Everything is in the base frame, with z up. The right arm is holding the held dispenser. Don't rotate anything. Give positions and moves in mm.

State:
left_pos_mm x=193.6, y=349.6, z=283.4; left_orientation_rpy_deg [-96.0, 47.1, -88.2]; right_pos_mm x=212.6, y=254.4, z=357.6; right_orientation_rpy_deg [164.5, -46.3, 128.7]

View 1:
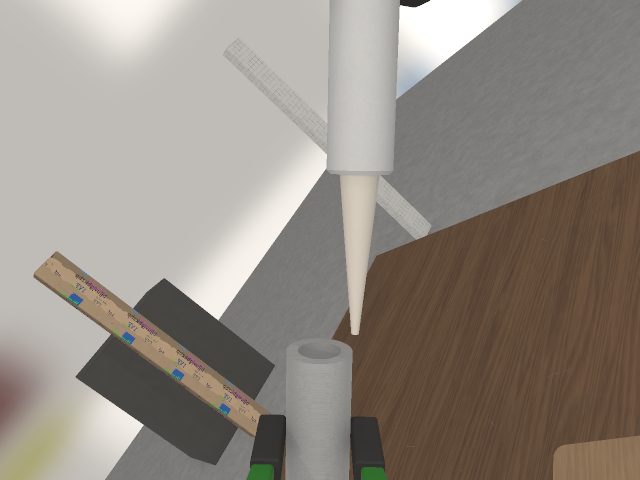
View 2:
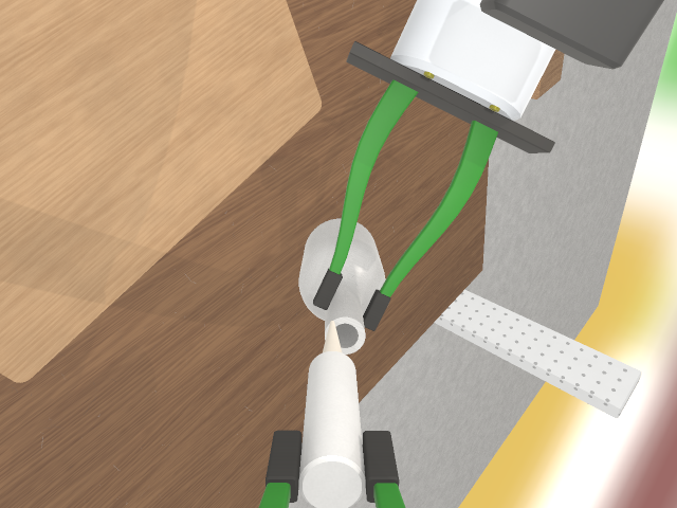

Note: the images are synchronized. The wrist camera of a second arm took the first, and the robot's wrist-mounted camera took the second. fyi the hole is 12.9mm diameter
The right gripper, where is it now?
x=212.6, y=254.4, z=357.6
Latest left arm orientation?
[-96.0, 47.1, -88.2]
